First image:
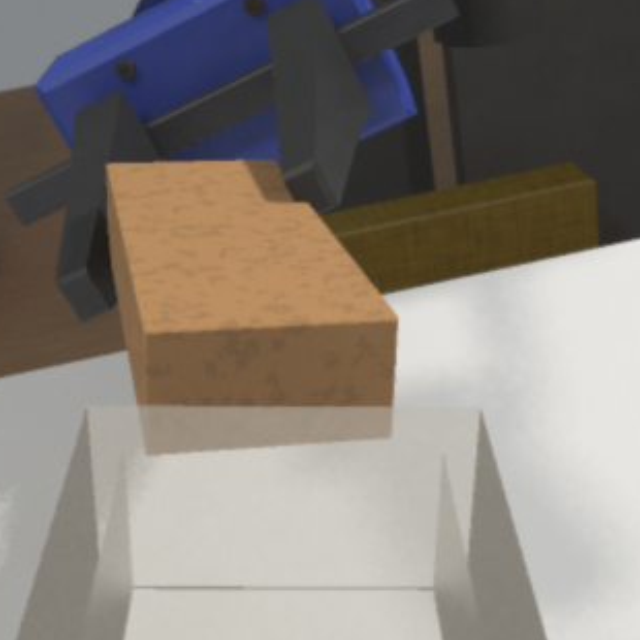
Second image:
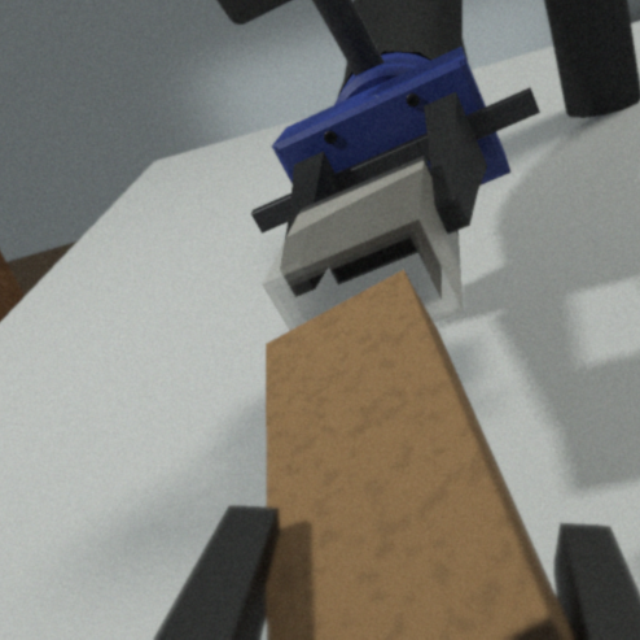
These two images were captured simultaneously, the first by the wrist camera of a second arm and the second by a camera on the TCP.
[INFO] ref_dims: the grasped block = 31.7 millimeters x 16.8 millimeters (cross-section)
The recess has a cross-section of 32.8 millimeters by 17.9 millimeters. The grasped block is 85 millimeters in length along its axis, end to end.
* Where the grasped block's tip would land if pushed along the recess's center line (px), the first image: (270, 493)
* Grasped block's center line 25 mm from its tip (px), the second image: (369, 405)

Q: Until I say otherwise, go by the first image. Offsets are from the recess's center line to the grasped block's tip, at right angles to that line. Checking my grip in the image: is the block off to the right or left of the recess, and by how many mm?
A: Left, 1 mm

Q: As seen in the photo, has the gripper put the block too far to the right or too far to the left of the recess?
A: It has put it too far to the left.
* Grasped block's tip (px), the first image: (273, 387)
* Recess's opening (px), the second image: (363, 298)
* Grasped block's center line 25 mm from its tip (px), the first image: (240, 315)

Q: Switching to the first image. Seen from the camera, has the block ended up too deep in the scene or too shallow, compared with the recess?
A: Too shallow

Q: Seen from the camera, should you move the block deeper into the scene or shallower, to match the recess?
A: Deeper
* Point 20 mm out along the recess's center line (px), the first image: (284, 412)
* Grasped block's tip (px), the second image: (354, 336)

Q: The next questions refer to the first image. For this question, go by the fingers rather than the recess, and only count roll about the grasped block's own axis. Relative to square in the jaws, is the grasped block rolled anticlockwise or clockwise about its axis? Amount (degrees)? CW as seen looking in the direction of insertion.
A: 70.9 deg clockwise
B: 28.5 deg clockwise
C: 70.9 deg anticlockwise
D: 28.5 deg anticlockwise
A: D
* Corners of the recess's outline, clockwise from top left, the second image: (284, 292), (410, 240), (441, 304), (319, 352)
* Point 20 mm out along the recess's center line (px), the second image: (353, 340)

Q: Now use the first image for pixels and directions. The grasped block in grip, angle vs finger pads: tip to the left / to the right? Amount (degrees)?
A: Right, 13.0 deg

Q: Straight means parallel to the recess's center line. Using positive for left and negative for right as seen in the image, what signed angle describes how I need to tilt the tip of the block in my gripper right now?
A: 11.4°

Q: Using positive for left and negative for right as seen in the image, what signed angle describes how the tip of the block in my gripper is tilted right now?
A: -11.4°

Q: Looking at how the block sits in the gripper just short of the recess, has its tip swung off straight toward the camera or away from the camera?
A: Its tip has swung 5.3° toward the camera.

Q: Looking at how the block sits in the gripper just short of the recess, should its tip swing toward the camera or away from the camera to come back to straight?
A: Its tip should swing 5.3° away from the camera.
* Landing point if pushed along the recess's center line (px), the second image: (364, 289)

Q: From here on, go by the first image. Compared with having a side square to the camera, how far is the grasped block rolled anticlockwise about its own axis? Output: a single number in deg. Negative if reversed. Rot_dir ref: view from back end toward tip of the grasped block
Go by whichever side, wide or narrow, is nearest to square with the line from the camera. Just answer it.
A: +23.0

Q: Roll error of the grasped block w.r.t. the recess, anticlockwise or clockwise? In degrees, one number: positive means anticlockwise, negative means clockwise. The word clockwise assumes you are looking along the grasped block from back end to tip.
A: +1.8
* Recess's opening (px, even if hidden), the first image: (283, 508)
